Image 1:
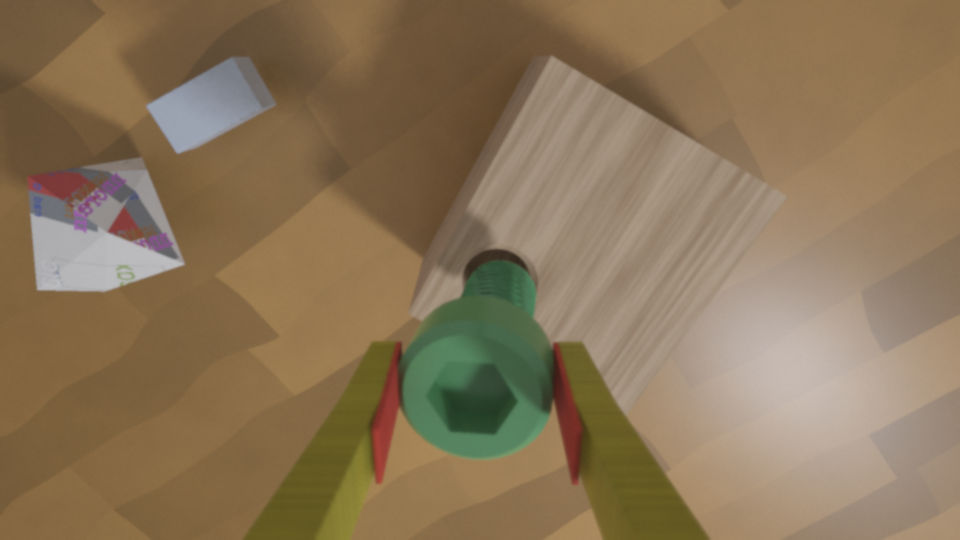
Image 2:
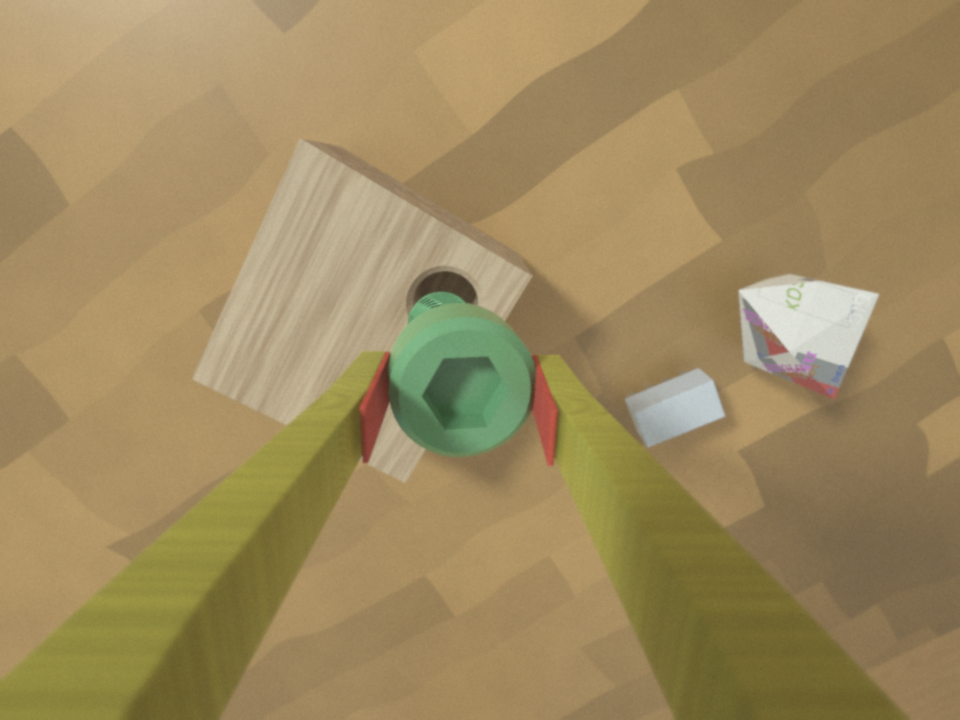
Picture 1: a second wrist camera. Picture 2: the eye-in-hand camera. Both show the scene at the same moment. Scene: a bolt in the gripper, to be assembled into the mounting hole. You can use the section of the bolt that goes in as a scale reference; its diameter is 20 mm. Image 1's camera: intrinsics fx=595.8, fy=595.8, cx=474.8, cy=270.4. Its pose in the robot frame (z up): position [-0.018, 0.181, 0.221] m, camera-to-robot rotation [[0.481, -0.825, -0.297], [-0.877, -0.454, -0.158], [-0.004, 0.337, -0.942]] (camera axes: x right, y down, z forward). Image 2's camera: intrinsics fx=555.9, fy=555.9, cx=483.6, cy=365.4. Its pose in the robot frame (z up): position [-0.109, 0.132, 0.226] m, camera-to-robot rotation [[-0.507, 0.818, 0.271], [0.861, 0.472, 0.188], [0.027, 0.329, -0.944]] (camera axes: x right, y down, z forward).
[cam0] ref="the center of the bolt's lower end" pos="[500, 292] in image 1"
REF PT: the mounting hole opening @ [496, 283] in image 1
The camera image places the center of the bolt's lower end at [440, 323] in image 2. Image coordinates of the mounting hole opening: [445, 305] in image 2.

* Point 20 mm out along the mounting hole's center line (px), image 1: [498, 310]
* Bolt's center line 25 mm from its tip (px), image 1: [490, 331]
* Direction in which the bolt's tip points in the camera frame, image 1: [0.14, -0.33, 0.93]
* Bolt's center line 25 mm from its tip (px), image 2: [450, 349]
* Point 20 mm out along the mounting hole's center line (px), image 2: [442, 321]
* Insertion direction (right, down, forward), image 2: [-0.03, -0.33, 0.94]
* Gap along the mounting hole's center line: 13.3 mm
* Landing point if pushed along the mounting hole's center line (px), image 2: [442, 312]
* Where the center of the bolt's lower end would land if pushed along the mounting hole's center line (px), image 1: [499, 276]
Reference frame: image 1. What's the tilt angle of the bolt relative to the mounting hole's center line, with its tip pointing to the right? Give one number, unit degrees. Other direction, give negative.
8
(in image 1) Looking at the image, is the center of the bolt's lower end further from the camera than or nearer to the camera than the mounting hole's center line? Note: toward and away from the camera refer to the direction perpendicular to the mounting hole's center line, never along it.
Nearer
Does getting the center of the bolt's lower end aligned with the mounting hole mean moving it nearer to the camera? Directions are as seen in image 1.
No
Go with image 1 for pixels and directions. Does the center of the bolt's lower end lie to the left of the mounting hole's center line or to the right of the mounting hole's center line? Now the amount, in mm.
1.0 mm right
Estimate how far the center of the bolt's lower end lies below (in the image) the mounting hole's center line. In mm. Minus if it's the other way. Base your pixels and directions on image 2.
2.5
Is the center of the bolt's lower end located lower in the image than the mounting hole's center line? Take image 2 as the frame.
Yes
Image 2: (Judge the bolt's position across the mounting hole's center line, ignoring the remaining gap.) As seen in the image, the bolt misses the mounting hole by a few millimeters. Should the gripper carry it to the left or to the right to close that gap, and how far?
To the right, 0.9 mm
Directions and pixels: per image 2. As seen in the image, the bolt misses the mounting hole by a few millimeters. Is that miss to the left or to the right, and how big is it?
To the left, 0.9 mm
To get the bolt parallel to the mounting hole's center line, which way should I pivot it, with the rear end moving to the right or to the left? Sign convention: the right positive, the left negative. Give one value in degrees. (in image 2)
-8
